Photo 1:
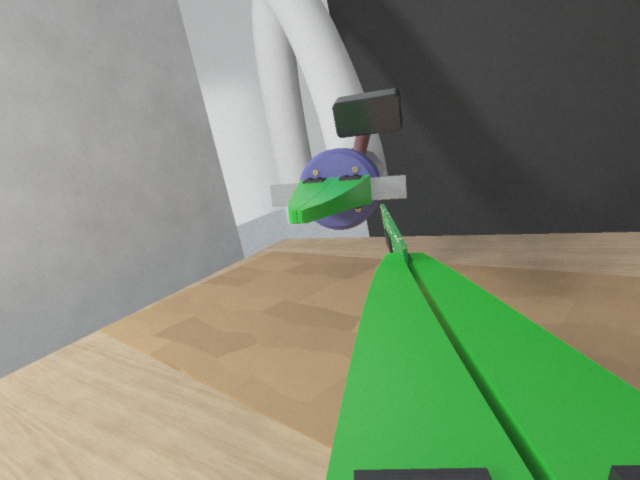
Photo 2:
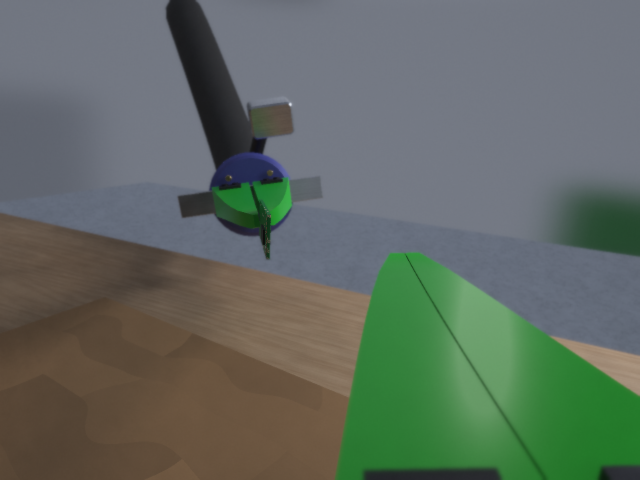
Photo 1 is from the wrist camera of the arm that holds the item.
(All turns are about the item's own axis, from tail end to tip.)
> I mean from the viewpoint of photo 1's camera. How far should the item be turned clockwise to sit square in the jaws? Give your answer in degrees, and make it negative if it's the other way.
9.8
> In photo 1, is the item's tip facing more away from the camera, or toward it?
Away
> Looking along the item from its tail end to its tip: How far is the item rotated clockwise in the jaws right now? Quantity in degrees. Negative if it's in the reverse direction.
-9.8
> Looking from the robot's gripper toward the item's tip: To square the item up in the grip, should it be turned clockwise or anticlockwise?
Clockwise
